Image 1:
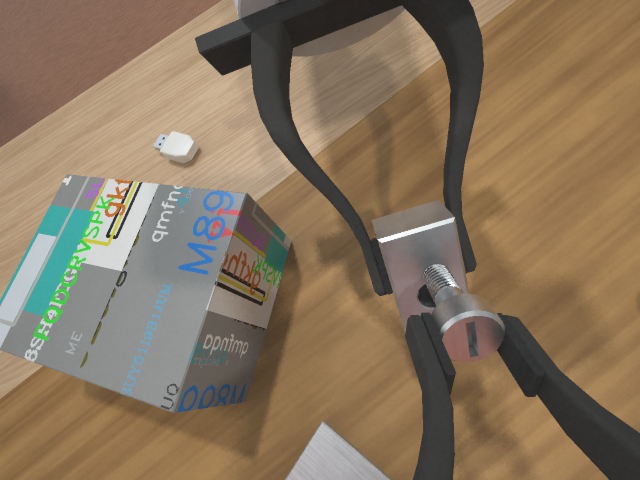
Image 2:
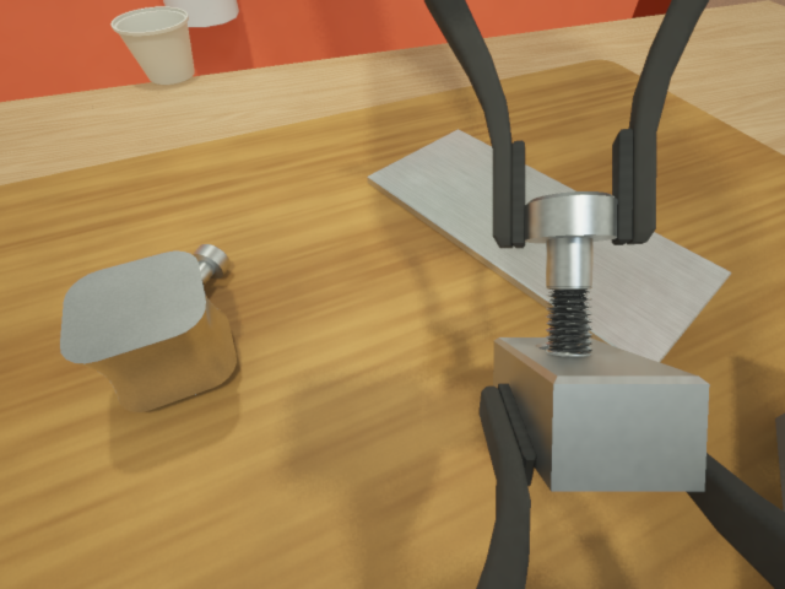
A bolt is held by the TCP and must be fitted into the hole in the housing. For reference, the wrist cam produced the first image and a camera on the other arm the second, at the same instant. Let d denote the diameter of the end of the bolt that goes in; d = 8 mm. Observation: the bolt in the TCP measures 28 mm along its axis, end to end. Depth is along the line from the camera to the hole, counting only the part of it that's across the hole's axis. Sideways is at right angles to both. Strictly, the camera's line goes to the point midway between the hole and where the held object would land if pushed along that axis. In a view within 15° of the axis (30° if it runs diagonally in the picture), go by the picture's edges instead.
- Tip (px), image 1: [436, 274]
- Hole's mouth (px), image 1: [433, 295]
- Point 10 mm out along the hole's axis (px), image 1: [443, 315]
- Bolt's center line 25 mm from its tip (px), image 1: [468, 332]
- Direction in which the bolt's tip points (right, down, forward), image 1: [0.00, -0.44, 0.90]
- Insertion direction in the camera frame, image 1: [0.02, -0.41, 0.91]
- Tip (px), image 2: [568, 353]
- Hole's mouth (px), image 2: [563, 347]
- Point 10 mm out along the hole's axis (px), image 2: [564, 296]
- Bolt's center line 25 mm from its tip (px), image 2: [569, 213]
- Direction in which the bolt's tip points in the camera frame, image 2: [0.00, 1.00, 0.02]
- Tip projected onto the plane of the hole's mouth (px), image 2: [568, 355]
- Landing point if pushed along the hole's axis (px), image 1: [435, 274]
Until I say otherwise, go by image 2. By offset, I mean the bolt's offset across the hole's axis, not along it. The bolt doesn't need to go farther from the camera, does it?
Yes, it does.
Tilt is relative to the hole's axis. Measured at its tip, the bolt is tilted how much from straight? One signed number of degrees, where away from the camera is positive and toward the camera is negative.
-2°
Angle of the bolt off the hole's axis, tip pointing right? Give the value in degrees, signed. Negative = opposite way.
1
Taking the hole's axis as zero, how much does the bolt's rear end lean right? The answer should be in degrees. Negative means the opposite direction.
-1
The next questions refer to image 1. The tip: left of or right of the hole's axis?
Right
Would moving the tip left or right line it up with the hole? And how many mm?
Left, 3.5 mm
